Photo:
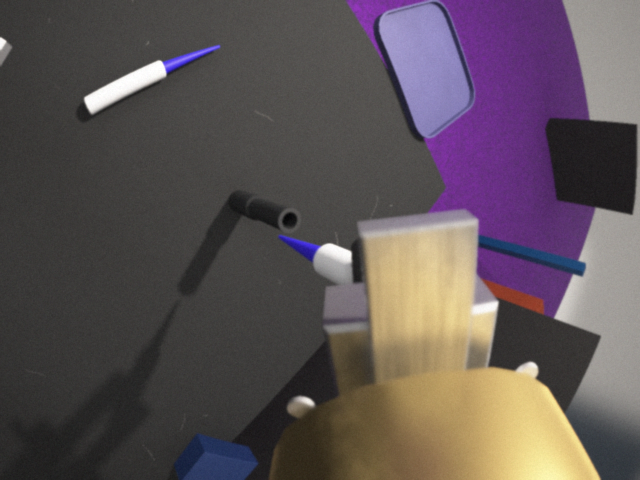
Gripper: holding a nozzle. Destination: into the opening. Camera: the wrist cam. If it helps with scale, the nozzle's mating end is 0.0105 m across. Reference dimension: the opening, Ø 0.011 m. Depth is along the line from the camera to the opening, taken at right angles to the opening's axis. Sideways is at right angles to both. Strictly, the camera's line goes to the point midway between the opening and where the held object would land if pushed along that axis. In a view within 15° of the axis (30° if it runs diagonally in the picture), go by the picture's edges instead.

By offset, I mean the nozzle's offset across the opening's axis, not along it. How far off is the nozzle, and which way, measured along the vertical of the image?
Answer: 12.0 mm toward the bottom
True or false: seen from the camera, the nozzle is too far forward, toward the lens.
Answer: True
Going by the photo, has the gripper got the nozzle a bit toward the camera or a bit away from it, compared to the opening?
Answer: A bit toward the camera, 2.9 mm.
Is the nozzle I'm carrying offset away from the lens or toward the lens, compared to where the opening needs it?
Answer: It's offset toward the lens.
